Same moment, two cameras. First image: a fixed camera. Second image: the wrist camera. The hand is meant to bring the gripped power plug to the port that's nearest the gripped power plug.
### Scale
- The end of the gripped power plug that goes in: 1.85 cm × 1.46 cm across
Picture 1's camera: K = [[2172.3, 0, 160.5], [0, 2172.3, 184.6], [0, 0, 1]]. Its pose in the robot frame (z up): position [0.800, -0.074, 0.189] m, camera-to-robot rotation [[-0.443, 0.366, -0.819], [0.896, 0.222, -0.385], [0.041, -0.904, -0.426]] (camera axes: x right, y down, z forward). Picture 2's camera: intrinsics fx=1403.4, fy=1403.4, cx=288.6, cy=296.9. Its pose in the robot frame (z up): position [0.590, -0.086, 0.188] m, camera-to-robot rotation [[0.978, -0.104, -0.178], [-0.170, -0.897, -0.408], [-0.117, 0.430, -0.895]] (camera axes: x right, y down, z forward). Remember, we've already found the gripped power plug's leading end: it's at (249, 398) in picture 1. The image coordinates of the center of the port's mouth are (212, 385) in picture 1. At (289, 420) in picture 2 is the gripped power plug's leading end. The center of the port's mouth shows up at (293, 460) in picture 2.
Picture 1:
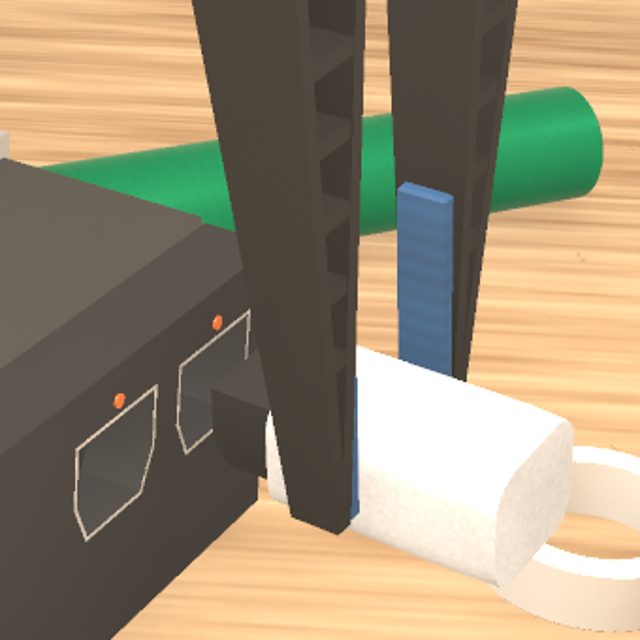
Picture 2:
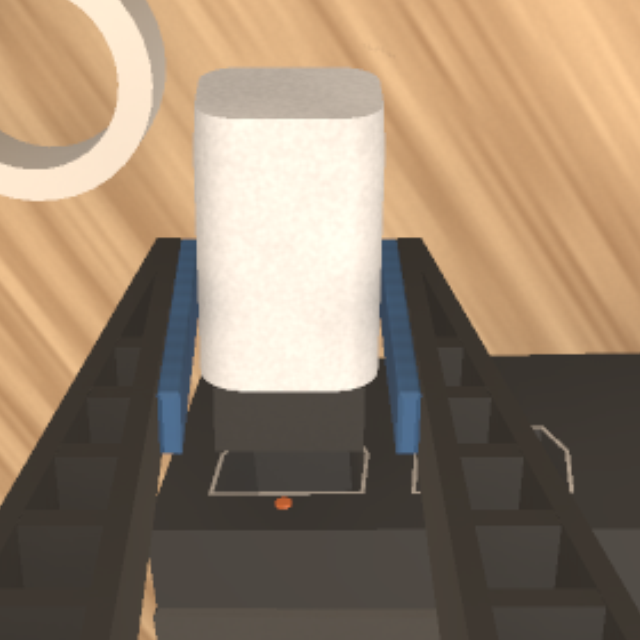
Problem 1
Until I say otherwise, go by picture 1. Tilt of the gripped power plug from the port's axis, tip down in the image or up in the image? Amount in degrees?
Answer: Up, 1 degree
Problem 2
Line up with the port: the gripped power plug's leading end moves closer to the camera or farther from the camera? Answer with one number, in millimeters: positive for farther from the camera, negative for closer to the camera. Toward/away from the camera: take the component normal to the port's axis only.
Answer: 0.0
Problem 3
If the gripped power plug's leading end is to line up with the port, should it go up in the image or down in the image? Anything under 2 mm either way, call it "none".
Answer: none
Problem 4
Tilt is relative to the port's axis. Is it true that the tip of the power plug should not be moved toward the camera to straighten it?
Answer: No
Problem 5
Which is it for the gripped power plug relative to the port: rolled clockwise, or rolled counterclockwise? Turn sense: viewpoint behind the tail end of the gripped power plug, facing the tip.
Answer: Counterclockwise
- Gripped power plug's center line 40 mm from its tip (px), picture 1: (502, 491)
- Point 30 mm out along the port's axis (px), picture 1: (404, 450)
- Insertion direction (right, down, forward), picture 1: [-0.85, -0.25, 0.45]
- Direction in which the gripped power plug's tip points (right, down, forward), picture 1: [-0.81, -0.25, 0.54]
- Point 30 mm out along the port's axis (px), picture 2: (272, 251)
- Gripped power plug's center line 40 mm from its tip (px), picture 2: (289, 130)
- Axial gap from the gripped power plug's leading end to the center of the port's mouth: 6.0 mm
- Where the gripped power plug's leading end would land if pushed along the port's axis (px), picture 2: (293, 460)
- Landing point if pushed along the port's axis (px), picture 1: (212, 385)
